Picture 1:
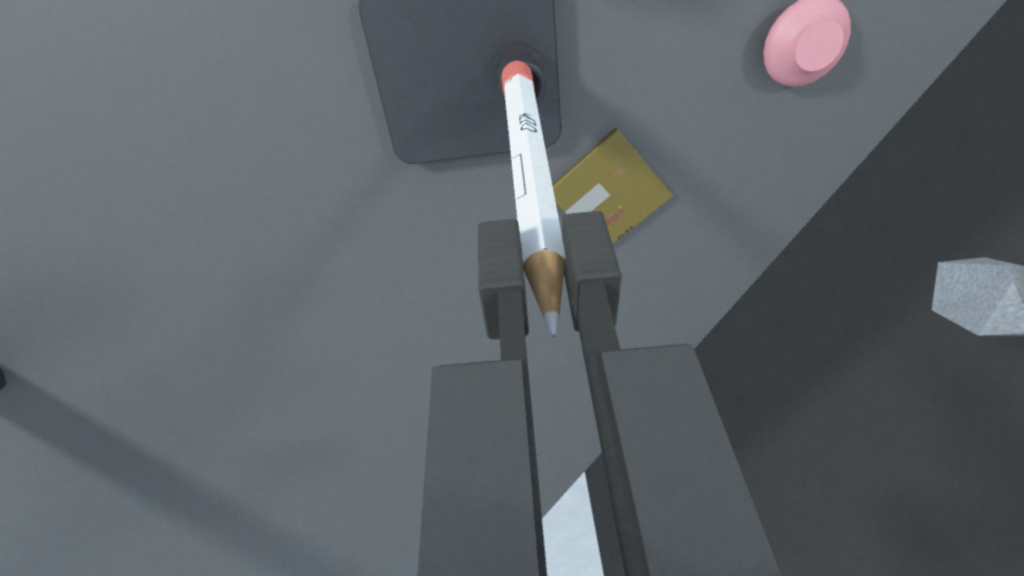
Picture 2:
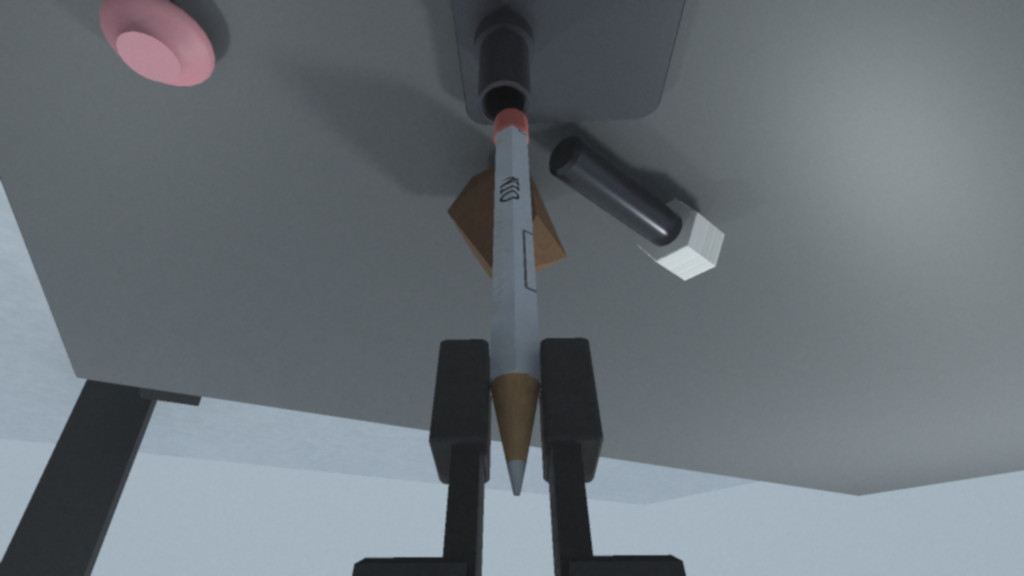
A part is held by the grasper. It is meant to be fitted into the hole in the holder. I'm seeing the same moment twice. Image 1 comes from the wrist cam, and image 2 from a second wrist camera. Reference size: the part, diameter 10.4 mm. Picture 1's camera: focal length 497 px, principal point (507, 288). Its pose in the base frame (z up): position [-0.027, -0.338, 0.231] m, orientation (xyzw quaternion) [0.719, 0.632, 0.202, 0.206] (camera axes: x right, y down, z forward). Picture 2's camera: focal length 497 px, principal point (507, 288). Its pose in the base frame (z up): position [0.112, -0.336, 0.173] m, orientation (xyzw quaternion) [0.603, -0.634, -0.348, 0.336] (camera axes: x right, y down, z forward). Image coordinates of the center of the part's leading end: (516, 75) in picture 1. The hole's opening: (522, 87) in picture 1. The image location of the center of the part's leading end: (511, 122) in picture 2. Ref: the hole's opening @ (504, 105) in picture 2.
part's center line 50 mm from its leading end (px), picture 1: (527, 149)
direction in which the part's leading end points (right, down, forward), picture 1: [-0.05, -0.72, 0.70]
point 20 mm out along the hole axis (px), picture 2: (504, 150)
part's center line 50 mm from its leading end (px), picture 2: (512, 220)
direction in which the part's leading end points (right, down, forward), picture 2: [0.00, -0.71, 0.70]
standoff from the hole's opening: 2 mm
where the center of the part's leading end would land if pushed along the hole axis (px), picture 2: (510, 118)
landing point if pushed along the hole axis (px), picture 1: (516, 73)

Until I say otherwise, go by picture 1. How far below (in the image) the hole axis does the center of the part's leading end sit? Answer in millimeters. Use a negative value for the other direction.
-5

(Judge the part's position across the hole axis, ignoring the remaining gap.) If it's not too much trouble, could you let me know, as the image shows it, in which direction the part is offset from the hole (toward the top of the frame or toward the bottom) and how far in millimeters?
Toward the top of the frame, 5 mm

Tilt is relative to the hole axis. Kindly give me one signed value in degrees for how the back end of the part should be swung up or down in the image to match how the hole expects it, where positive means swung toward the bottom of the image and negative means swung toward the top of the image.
-12°

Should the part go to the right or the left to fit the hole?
It should go to the right.

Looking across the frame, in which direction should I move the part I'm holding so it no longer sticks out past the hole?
To the right.

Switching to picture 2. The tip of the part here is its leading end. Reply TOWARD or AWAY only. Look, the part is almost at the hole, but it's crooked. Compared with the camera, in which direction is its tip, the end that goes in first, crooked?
AWAY

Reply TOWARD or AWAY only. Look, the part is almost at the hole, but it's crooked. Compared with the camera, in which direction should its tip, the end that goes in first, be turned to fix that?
TOWARD

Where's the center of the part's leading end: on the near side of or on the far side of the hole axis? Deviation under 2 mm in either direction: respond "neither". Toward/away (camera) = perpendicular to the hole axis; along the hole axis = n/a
far side
